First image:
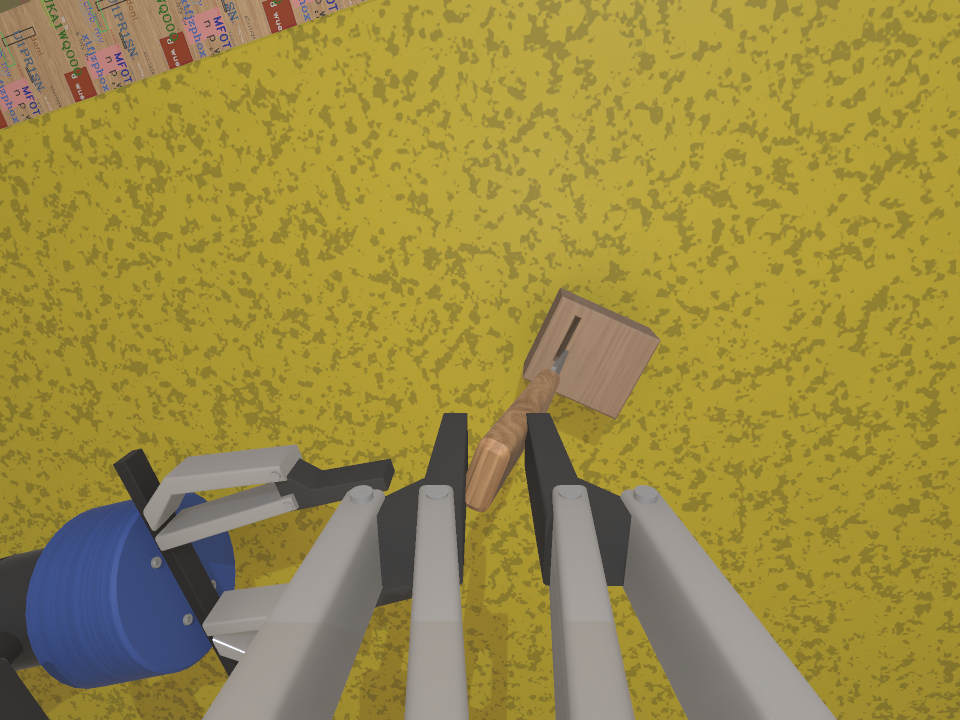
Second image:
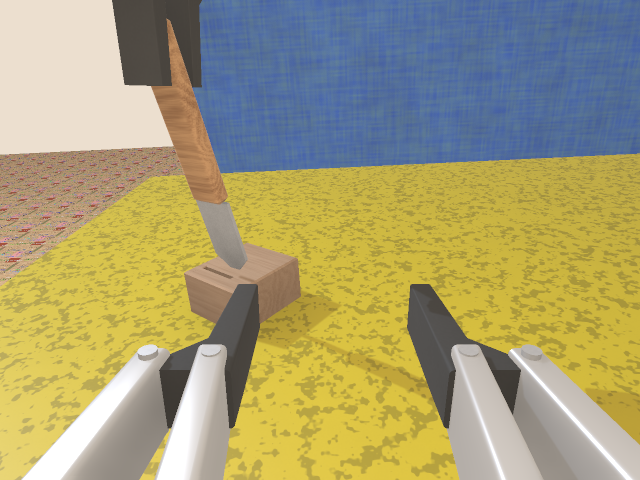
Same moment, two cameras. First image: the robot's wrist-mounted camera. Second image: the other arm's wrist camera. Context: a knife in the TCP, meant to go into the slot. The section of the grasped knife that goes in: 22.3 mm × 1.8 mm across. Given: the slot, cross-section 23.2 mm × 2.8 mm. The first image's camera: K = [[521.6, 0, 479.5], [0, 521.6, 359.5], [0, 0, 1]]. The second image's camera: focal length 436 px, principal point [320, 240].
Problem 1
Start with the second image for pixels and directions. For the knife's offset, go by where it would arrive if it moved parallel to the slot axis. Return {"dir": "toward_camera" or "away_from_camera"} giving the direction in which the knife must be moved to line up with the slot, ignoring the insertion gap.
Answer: {"dir": "away_from_camera"}
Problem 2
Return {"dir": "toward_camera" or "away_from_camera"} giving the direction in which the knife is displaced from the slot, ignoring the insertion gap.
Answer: {"dir": "toward_camera"}
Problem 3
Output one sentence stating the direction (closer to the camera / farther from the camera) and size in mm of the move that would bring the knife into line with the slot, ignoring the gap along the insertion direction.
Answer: Move it 8.5 mm farther from the camera.
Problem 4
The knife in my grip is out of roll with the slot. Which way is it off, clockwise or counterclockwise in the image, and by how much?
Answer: Counterclockwise, by 3.7°.
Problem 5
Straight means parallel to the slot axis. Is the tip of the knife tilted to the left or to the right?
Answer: The tip is tilted to the right.
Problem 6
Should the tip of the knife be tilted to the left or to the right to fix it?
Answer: The tip should be tilted to the left.
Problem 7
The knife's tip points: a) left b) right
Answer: b
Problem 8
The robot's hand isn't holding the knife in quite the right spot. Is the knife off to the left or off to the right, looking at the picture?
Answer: It's off to the right.
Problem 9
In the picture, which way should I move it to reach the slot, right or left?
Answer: left
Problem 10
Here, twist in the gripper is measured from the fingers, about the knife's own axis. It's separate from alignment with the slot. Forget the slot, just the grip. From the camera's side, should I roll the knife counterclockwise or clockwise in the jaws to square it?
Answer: counterclockwise
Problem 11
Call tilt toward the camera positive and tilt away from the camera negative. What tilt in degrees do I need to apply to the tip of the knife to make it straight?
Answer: +7.4°
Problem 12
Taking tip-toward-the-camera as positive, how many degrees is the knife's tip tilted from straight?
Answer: -7.4 degrees
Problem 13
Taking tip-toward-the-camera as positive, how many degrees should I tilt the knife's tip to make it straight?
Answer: 7.4 degrees
